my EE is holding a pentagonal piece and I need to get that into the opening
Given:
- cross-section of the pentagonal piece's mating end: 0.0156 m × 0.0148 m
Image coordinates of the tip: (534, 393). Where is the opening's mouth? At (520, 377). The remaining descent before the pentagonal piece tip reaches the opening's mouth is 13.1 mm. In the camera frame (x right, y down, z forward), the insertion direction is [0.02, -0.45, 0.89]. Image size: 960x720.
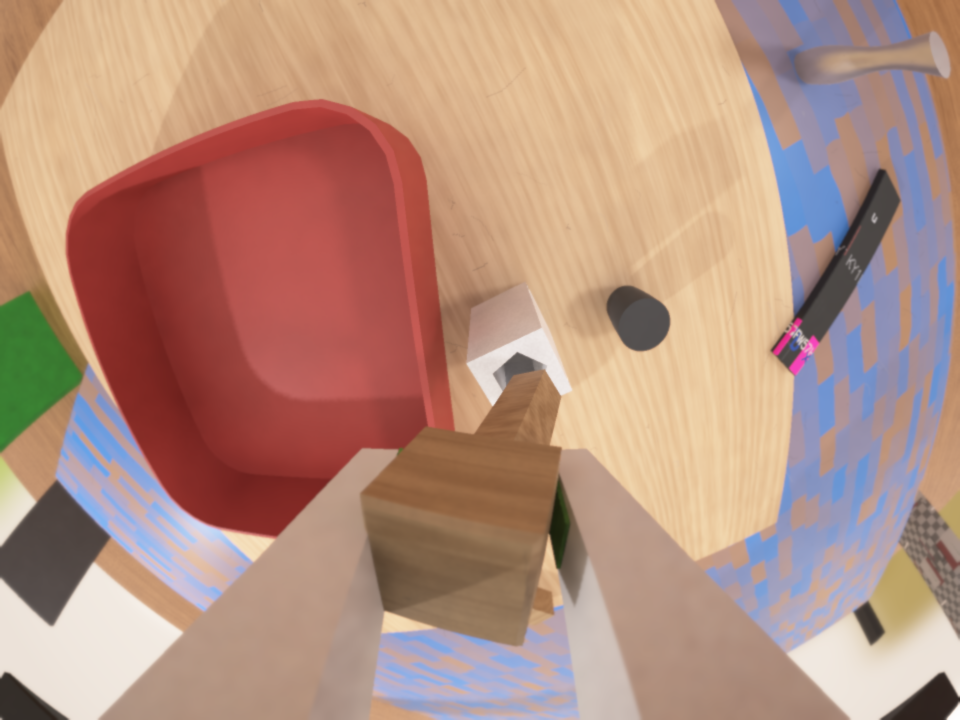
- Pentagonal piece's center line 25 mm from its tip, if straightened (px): (544, 447)
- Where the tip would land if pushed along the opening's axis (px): (529, 371)

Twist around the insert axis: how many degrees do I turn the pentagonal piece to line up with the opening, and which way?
28°, counterclockwise

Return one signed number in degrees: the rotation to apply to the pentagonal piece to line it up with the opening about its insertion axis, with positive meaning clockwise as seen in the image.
-28

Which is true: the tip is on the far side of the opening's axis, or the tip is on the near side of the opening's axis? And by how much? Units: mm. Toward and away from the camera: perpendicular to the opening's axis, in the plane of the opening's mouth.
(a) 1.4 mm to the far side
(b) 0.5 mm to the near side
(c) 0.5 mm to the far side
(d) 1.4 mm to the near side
d

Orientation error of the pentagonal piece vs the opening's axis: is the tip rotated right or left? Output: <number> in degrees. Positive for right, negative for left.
+12

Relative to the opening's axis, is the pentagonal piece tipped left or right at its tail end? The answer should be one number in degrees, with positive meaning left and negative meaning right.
+12

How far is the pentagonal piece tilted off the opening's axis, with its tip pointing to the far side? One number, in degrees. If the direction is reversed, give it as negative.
+15

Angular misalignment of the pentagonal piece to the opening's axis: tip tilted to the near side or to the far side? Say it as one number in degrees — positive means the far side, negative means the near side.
+15
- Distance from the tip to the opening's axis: 3.5 mm
